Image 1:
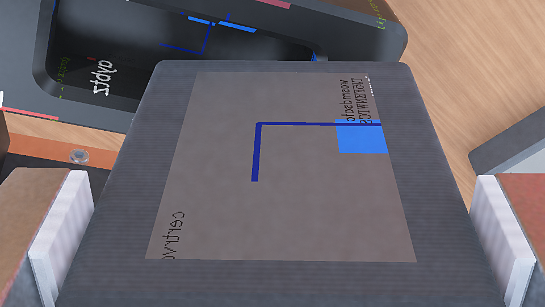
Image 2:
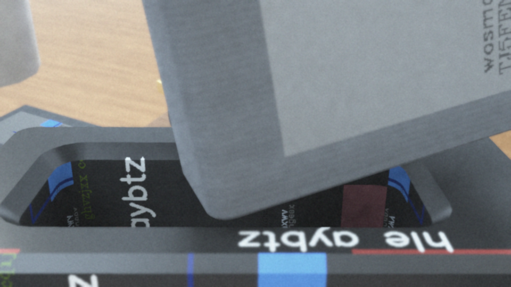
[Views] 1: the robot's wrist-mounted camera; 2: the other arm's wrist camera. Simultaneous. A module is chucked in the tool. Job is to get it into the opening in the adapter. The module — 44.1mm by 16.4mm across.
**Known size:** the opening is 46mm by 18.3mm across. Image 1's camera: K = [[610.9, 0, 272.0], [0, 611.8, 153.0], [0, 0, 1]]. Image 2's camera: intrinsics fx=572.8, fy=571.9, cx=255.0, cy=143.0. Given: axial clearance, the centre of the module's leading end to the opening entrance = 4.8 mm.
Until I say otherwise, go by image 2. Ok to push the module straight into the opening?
No. Swing the module's tail end 10° right, pivoting on its leading end. Turn it 19° clockwise, as seen from its tail end. Shift the module 17 mm left and 2 mm toward the camera. Then push it straight in.

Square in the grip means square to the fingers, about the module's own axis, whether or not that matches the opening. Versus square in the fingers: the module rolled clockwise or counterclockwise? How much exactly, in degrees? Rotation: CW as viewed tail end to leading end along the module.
0°
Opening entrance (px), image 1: [185, 70]
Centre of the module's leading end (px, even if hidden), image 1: [282, 102]
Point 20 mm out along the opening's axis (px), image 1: [188, 136]
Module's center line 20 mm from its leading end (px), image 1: [281, 165]
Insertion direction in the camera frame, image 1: [-0.14, -0.61, 0.78]
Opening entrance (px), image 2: [228, 178]
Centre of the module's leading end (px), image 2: [373, 140]
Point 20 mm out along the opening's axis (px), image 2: [225, 11]
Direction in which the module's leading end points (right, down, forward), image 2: [0.17, 0.92, 0.37]
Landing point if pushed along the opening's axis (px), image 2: [370, 176]
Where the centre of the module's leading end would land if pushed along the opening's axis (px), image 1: [278, 88]
